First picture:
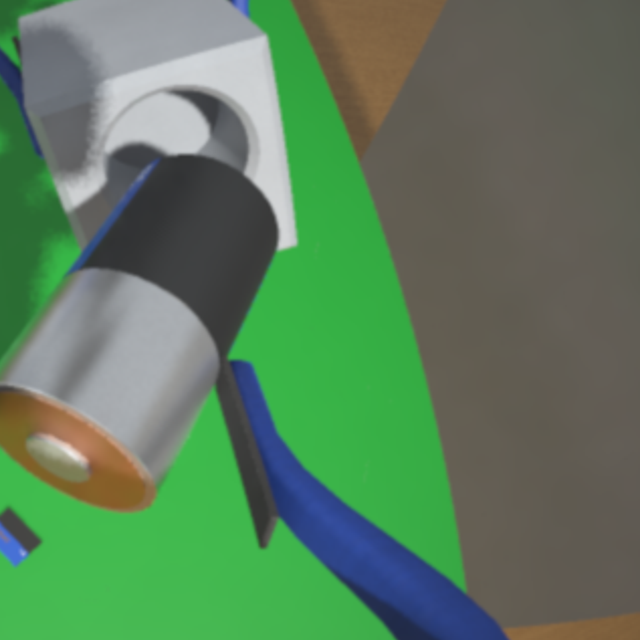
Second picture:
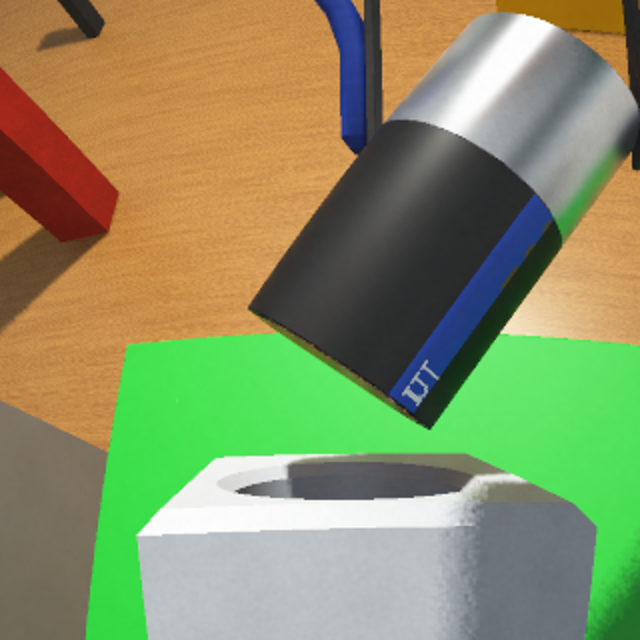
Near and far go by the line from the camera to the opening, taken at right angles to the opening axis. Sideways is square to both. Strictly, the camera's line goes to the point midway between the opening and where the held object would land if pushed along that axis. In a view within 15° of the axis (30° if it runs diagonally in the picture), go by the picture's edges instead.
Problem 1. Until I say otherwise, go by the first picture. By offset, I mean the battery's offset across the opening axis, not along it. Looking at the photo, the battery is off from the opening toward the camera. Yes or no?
No
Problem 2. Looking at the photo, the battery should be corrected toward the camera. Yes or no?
Yes
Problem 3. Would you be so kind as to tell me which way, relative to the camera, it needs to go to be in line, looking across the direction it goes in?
Toward the camera
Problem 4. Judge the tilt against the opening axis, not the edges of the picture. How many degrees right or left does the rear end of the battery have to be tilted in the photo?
35° right.
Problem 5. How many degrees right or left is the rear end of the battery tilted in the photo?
35° left.
